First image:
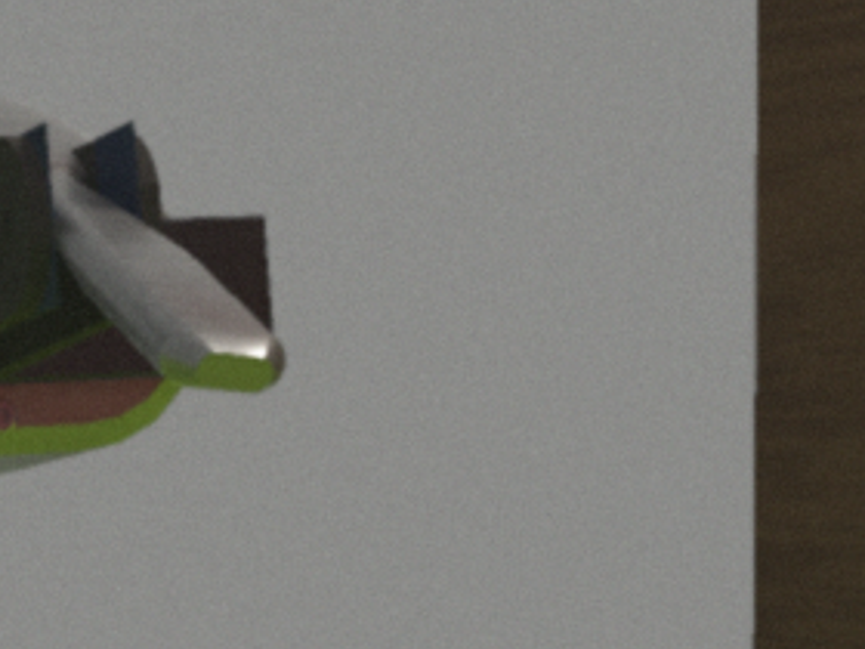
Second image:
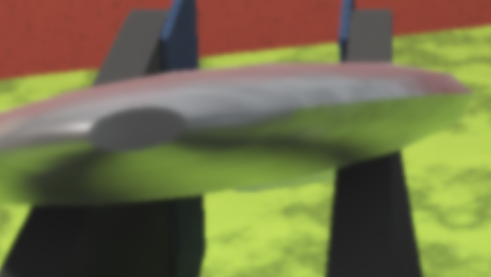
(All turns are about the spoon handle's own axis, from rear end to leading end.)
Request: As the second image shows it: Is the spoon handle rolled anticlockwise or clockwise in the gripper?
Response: Anticlockwise
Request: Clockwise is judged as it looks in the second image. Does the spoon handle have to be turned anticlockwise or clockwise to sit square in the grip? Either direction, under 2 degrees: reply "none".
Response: Clockwise
